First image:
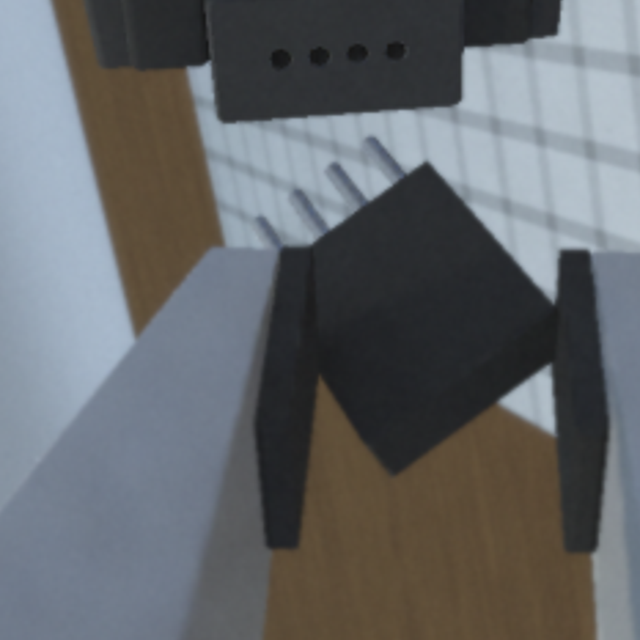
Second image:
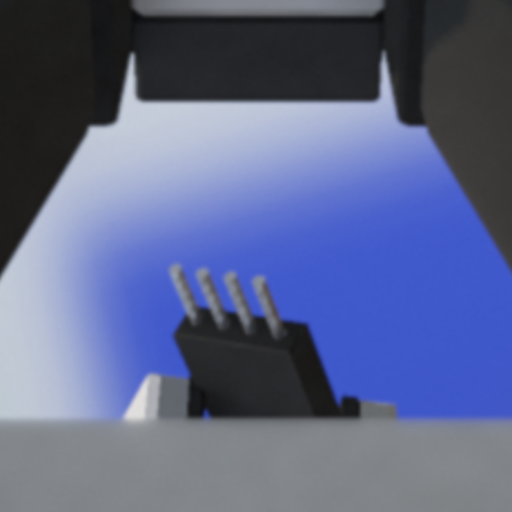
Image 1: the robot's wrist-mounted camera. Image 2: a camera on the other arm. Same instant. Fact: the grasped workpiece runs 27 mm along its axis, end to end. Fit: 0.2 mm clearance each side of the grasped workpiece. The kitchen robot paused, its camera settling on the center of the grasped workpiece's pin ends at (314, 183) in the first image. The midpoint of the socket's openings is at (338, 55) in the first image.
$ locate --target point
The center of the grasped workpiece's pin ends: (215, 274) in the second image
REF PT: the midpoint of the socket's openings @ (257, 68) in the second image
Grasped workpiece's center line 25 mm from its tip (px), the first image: (458, 375)
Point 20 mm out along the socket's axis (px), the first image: (365, 172)
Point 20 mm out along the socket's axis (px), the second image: (257, 228)
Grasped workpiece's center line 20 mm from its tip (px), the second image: (269, 403)
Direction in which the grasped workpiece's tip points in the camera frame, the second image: [-0.29, -0.85, -0.45]
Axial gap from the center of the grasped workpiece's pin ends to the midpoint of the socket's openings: 24.4 mm
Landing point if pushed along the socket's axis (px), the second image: (212, 80)
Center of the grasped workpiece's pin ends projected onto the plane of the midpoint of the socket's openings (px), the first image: (288, 38)
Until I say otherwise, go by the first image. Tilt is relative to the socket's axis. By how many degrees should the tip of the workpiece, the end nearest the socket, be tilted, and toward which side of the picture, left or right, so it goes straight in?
16.4° to the right
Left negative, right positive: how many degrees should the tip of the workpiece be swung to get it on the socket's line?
16.4°
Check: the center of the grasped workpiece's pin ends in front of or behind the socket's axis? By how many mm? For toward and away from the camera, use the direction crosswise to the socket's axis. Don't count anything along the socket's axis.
In front, 2.7 mm
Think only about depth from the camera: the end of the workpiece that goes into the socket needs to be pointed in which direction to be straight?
Away from the camera
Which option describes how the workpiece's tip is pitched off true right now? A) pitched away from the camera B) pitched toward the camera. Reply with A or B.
B
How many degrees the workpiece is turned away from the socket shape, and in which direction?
26.6° counterclockwise
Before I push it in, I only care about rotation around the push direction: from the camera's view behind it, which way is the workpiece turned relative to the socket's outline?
Counterclockwise
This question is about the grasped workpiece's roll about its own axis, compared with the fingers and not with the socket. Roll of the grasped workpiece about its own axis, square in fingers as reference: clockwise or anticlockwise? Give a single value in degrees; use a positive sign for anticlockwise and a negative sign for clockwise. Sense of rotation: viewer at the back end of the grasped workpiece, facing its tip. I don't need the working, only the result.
26.4
